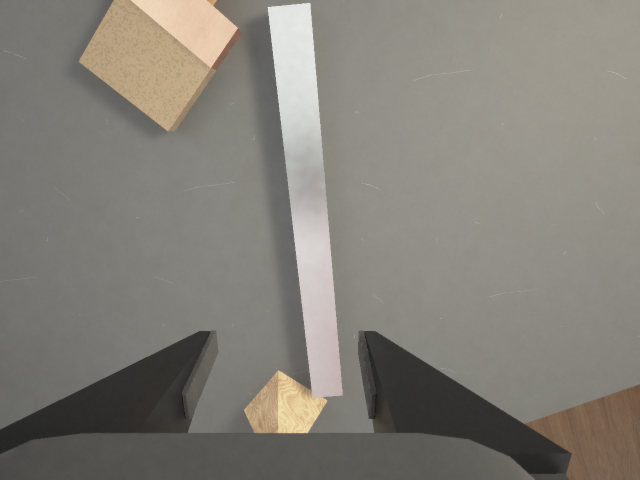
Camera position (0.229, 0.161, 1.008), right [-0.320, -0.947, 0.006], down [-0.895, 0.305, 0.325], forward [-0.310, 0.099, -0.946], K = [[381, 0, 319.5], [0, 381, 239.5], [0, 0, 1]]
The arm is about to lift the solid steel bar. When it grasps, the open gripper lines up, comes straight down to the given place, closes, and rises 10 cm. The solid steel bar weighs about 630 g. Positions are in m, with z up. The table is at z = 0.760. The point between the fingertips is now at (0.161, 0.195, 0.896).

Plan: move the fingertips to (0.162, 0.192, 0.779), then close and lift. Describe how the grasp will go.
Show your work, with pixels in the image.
Open fingertips: (267, 231) and (343, 231)
Their height above the table: 0.019 m
Way in: clear.
Between the pads: nothing. They close 0.006 m short of it.
Answer: The fingers miss it, and close on air.
